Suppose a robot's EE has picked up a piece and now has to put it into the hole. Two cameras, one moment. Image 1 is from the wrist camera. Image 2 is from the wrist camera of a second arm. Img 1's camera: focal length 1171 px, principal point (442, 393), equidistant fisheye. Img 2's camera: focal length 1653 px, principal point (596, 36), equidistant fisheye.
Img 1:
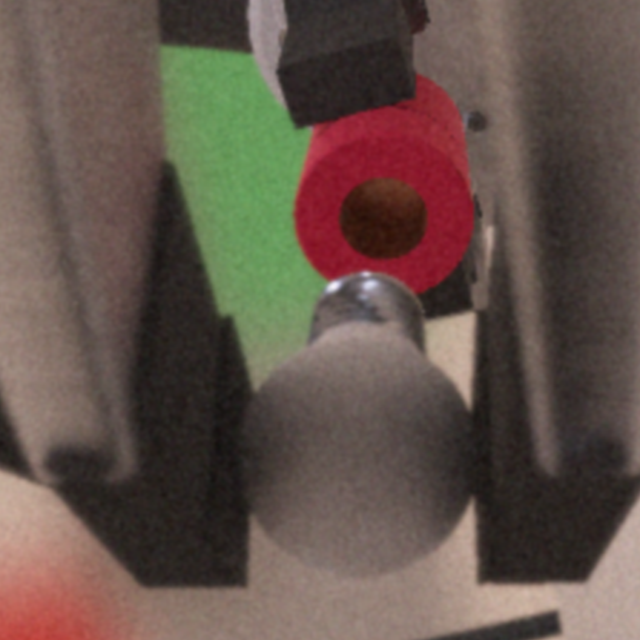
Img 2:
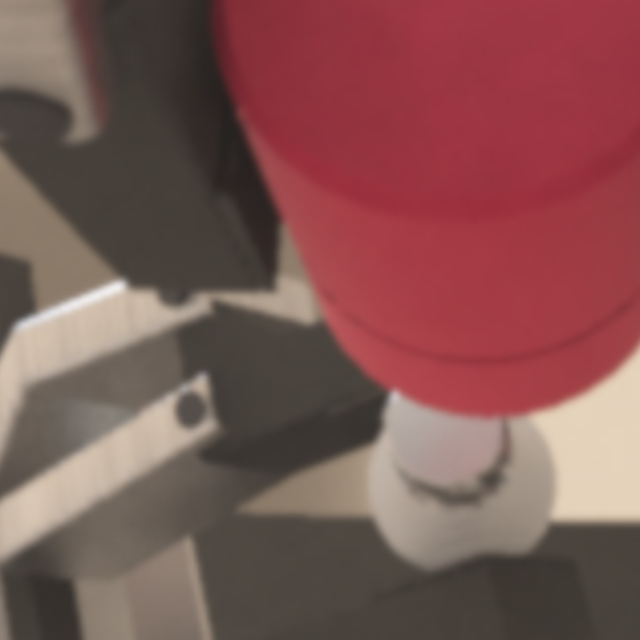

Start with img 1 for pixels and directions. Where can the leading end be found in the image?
(368, 321)

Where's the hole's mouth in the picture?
(383, 219)

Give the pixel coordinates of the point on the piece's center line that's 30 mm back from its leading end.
(356, 491)

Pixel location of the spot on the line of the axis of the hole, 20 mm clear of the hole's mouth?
(379, 279)

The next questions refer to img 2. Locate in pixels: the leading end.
(444, 424)

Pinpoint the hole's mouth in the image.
(492, 241)

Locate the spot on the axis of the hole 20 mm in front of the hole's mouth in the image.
(503, 331)

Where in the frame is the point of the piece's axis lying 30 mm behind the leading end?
(465, 493)

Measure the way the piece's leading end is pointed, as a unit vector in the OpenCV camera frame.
[0.01, -0.47, -0.88]

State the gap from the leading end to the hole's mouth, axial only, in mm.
44.4 mm

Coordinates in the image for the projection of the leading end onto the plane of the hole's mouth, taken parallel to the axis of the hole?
(398, 259)

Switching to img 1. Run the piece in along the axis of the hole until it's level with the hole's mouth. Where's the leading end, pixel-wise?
(380, 174)

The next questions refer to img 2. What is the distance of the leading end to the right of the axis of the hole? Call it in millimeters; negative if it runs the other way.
-6.6

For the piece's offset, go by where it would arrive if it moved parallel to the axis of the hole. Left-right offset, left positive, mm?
6.6 mm

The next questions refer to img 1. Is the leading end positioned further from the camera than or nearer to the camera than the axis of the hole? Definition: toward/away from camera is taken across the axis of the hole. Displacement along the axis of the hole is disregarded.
Nearer

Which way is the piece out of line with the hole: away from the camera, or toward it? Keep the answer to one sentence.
It is out of line toward the camera.
